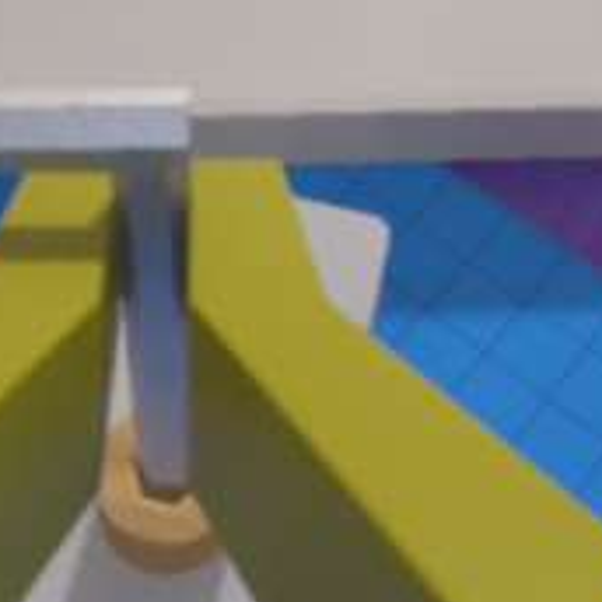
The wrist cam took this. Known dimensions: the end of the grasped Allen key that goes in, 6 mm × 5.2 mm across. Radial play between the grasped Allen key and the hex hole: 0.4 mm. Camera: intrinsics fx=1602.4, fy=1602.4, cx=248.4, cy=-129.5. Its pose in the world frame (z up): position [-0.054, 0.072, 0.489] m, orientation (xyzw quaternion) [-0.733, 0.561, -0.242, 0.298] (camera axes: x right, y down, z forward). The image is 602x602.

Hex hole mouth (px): (167, 471)
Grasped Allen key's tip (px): (168, 459)
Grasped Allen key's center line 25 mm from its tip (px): (159, 327)
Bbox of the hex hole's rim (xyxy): [134, 439, 200, 503]
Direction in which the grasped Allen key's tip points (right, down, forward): [-0.01, 0.71, 0.70]
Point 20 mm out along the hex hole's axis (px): (164, 371)
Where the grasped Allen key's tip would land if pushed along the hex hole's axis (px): (168, 477)
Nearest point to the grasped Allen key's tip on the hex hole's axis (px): (167, 452)
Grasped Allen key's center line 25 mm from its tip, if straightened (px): (163, 328)
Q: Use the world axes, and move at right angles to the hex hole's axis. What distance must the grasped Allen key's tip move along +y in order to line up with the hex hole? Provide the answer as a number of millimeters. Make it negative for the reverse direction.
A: 0
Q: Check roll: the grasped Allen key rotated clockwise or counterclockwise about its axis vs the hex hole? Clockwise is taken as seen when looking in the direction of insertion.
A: Counterclockwise
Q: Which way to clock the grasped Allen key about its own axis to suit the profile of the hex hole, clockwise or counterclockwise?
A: Clockwise
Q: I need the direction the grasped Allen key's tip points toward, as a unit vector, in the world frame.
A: [0.00, -0.01, -1.00]
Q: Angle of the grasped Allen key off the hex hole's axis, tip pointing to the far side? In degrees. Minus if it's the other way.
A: 0
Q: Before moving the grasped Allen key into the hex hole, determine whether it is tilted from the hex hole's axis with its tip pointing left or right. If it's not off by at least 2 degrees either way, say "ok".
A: ok
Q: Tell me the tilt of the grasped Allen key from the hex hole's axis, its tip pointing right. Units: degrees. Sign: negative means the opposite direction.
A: 1
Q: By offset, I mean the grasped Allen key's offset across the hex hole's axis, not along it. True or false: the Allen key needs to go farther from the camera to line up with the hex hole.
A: True
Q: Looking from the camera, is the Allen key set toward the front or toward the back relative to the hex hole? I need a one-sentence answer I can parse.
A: It is set toward the front.
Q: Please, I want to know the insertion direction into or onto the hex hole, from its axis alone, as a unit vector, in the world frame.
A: [0.00, 0.00, -1.00]
